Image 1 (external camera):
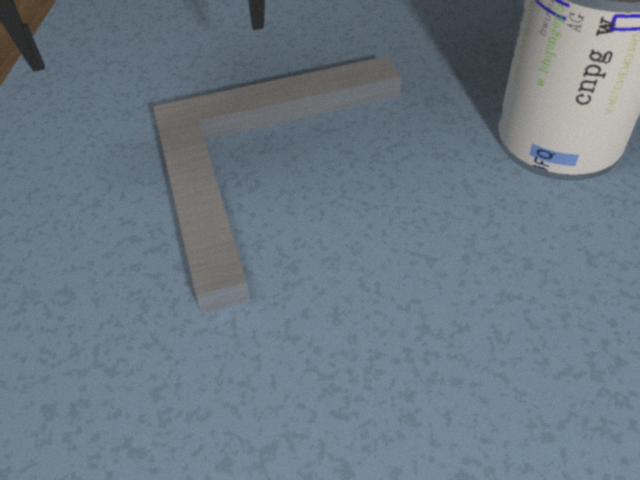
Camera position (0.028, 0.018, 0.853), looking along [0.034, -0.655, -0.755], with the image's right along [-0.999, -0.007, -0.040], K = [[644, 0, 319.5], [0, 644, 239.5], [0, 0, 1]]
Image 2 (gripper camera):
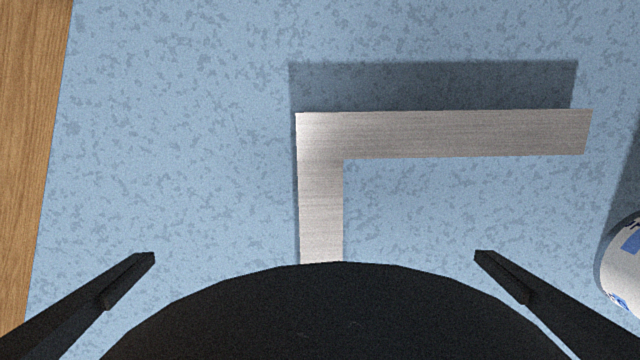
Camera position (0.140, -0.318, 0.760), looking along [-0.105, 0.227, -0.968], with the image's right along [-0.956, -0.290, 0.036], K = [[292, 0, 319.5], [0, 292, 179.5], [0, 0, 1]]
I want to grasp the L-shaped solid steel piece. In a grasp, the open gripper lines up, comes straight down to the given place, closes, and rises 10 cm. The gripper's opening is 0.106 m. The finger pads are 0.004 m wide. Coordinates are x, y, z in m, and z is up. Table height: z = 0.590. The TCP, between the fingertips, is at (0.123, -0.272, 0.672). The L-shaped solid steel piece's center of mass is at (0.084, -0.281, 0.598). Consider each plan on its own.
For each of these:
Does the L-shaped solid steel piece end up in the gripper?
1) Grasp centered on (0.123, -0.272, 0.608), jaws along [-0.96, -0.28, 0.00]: No
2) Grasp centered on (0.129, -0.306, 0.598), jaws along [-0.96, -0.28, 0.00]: No
